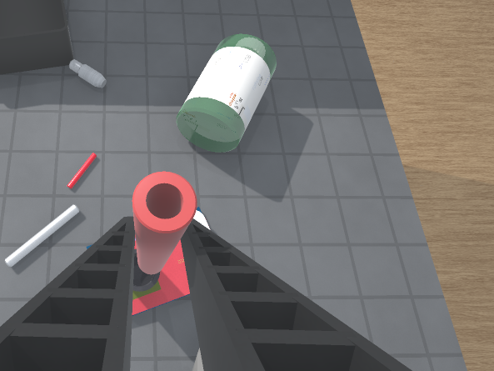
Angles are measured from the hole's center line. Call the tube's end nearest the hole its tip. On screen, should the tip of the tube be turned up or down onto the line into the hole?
up
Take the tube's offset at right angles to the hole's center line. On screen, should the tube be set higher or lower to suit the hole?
lower
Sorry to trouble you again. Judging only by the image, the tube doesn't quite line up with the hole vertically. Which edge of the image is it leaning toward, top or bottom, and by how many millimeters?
Top, 5 mm
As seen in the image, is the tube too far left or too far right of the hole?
Too far right
